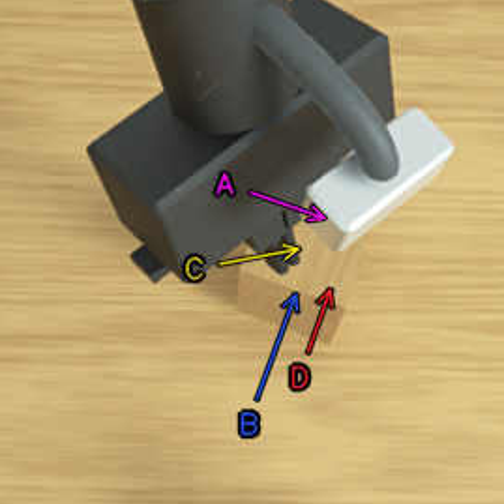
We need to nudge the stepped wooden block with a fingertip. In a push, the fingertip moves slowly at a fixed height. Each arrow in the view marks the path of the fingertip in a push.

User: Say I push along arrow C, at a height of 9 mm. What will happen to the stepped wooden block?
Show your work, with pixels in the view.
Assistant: The push goes from (219, 264) to (298, 249).
In the view, it goes mostly right.
The center of mass is at (302, 269). Projected to the push's height, it's at (299, 280).
The push's line passes above the center of mass.
Pushing right, above the center of mass, turns it clockwise.
Answer: It slides, and turns clockwise by about 35° (seen from above).
